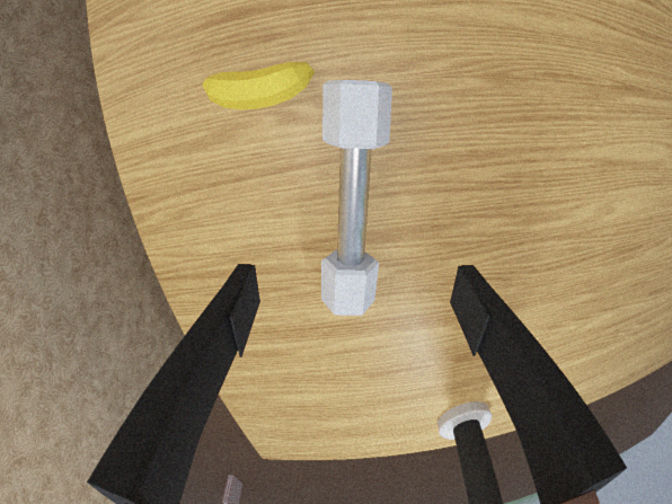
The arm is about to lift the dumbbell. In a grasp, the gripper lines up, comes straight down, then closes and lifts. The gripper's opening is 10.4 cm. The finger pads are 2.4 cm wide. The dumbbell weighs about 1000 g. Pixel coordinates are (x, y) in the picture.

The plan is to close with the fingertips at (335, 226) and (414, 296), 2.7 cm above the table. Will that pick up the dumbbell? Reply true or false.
false
